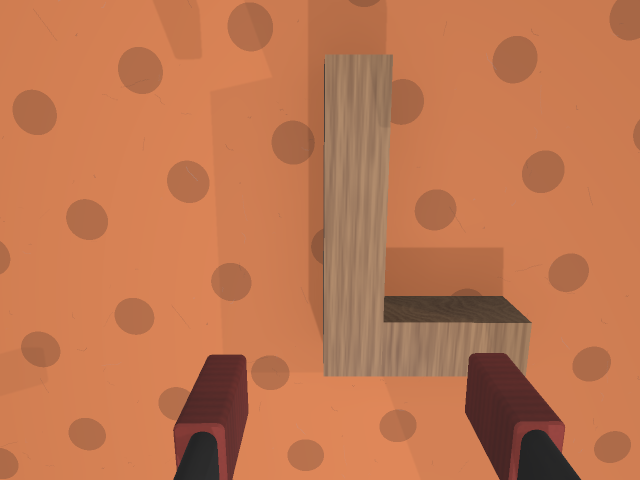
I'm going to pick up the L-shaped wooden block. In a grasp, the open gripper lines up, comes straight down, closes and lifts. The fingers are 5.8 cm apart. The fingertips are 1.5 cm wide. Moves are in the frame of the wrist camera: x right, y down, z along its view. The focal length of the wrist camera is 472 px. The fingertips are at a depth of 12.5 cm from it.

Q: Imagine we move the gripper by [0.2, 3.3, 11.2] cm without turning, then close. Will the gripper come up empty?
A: Yes

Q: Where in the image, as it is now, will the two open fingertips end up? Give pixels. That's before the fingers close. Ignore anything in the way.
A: [285, 381] and [400, 381]

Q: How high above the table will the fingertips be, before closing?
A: 1.6 cm

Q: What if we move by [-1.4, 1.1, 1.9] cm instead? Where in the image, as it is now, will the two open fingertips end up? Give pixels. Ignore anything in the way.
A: [211, 401] and [401, 400]

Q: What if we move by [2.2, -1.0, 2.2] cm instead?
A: [329, 330] and [515, 329]

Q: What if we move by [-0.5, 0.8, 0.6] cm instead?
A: [232, 407] and [440, 405]

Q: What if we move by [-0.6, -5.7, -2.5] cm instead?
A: [202, 154] and [475, 153]
